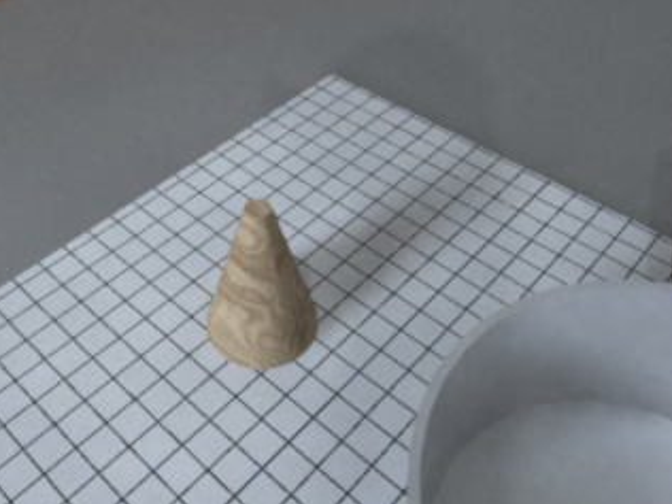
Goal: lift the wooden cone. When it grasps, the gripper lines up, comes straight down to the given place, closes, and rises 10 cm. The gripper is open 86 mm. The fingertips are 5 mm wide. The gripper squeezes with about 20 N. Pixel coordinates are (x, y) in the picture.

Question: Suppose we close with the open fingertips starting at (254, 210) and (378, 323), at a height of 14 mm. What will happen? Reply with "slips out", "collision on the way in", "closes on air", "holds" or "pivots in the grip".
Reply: closes on air
